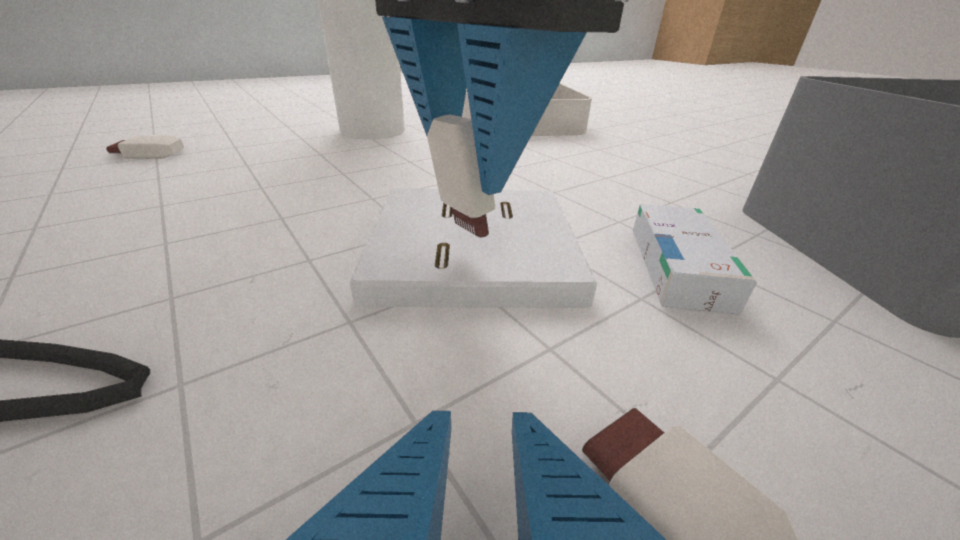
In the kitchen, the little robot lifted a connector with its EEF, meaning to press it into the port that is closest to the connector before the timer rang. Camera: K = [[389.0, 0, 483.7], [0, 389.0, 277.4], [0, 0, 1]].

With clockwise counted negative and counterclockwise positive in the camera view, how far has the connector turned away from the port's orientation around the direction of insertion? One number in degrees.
+33°
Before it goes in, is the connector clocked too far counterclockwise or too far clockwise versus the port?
counterclockwise
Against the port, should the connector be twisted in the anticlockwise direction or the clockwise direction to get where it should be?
clockwise
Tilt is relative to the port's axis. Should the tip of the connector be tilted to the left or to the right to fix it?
The tip should be tilted to the left.
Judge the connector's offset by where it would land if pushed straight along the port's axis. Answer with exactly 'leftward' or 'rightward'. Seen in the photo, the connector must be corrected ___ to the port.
leftward
